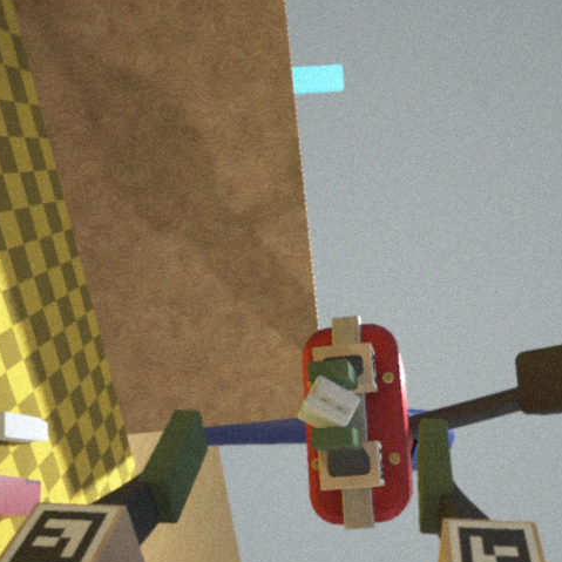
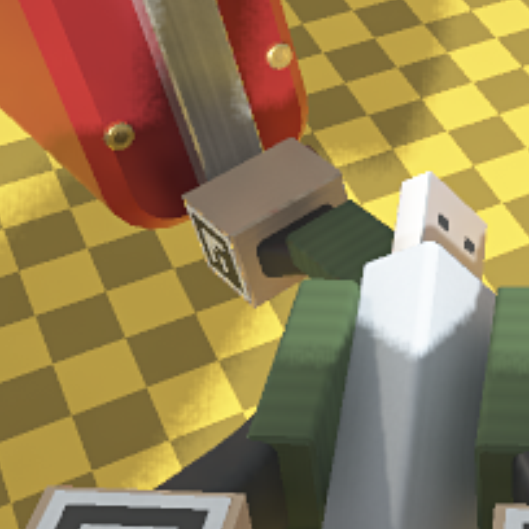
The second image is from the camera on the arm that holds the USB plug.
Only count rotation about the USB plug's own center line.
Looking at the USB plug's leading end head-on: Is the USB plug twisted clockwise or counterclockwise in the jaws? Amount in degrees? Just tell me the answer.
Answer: 32° clockwise

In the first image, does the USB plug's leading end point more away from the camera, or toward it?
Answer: Toward

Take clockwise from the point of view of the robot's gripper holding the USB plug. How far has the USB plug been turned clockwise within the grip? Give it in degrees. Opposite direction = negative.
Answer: -32

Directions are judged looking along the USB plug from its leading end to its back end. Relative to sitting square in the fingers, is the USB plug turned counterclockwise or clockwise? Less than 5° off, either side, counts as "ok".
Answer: Clockwise

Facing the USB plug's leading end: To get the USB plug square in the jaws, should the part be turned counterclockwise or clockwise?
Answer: Counterclockwise
